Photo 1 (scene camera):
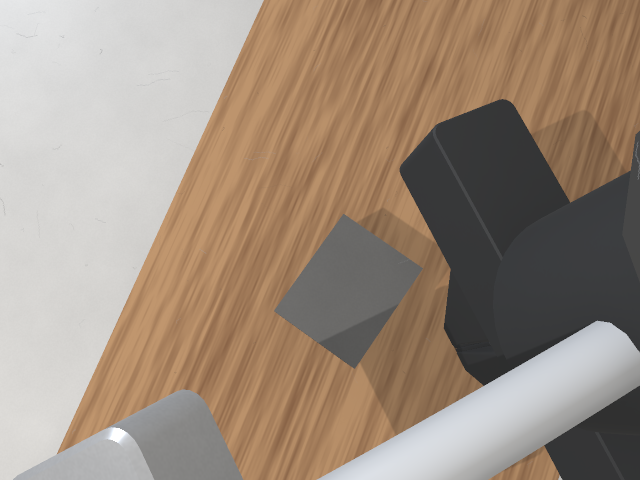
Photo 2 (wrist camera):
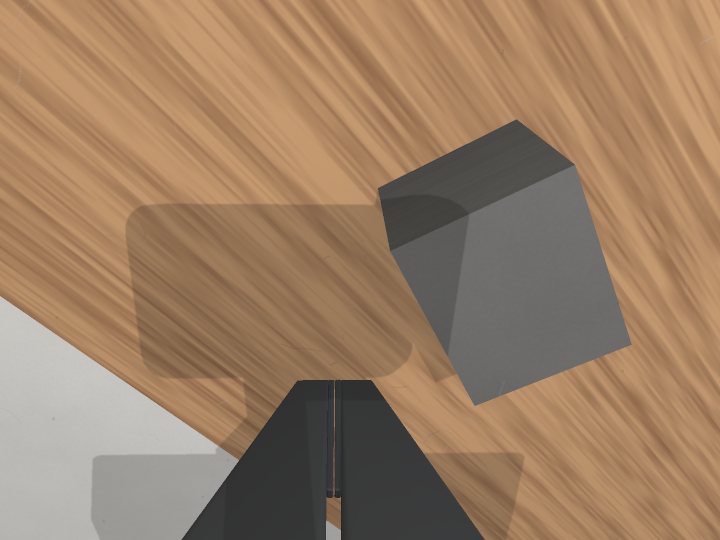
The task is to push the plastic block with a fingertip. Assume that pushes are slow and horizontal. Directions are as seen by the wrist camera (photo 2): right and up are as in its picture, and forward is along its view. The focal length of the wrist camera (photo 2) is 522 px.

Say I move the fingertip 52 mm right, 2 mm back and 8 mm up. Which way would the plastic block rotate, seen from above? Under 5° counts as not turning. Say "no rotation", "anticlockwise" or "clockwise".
anticlockwise

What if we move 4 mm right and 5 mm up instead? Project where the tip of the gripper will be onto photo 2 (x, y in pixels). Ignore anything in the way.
(348, 365)

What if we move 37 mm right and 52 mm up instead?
(477, 180)
